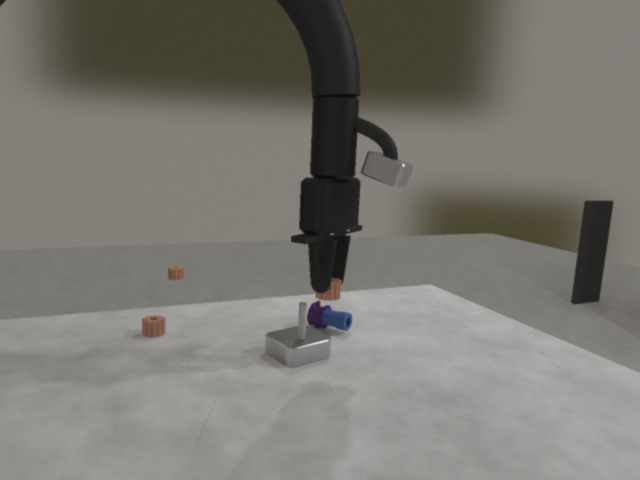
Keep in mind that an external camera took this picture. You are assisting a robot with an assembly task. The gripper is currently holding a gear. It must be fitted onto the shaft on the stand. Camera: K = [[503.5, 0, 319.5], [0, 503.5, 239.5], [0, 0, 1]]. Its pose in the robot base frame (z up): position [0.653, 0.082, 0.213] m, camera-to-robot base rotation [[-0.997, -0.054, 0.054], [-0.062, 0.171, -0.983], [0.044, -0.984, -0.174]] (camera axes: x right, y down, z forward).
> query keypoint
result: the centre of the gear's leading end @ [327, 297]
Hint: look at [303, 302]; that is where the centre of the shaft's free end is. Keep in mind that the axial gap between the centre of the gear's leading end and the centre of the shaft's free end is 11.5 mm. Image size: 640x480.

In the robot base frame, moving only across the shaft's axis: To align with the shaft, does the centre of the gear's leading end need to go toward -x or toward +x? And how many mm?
26.5 mm +x
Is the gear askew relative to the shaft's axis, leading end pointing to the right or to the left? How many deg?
0 degrees
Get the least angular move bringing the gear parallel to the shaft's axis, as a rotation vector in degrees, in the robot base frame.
[-1, 0, 0]
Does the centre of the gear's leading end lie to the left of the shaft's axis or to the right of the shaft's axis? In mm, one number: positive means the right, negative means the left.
25.7
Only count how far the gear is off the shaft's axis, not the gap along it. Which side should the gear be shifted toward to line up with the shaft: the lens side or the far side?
the far side
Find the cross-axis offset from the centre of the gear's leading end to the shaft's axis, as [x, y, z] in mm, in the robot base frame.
[26.5, -13.7, 0.0]
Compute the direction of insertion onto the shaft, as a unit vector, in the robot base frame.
[0.00, 0.00, -1.00]
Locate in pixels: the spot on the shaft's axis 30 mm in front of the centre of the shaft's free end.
[304, 275]
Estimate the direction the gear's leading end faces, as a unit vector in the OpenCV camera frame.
[-0.04, 0.99, 0.16]
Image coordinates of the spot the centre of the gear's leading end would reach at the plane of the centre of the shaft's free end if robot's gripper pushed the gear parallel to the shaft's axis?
[327, 308]
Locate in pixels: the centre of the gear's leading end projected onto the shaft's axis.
[303, 292]
